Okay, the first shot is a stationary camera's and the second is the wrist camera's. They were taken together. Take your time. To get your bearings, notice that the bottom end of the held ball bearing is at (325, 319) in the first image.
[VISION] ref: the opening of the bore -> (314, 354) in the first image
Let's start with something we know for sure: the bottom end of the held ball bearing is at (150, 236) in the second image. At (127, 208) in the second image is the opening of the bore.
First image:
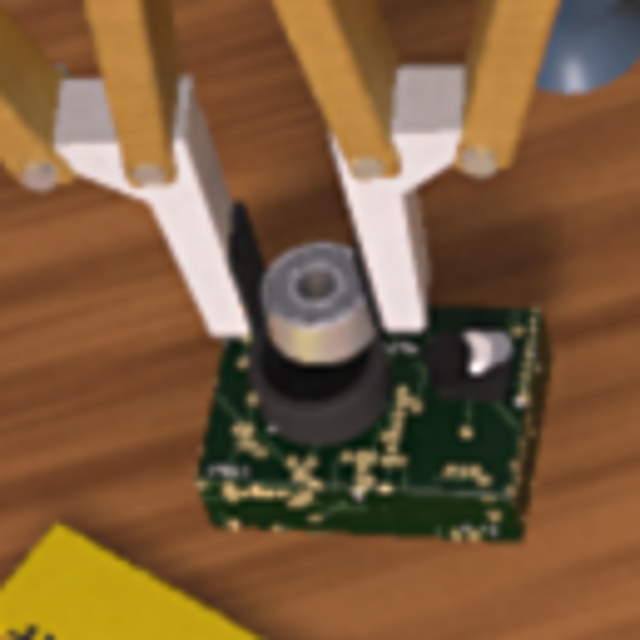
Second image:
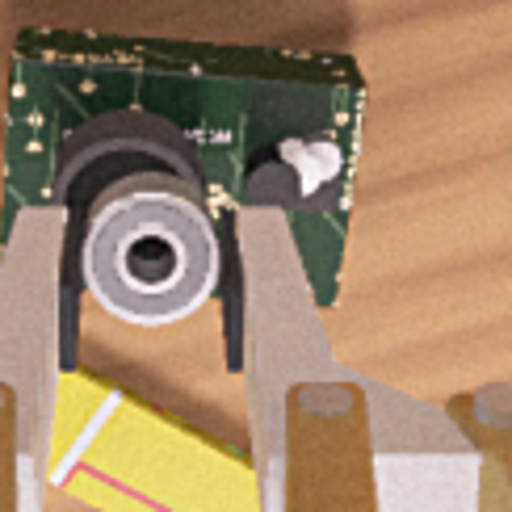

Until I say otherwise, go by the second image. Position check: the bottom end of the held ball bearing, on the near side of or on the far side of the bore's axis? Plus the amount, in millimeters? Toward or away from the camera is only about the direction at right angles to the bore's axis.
near side, 1 mm

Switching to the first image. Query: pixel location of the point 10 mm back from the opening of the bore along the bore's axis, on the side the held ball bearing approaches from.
(302, 317)

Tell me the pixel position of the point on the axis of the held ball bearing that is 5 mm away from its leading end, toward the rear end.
(319, 297)

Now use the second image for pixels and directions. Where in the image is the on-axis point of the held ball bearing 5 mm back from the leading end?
(151, 251)

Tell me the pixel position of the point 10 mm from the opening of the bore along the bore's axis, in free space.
(126, 245)

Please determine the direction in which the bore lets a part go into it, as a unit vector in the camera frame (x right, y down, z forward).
[0.00, -0.28, 0.96]

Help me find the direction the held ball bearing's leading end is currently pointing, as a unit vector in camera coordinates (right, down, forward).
[0.00, -0.17, 0.99]

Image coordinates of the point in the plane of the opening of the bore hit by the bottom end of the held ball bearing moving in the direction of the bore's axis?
(150, 205)

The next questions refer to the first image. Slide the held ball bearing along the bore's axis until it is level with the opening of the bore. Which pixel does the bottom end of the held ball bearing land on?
(335, 351)
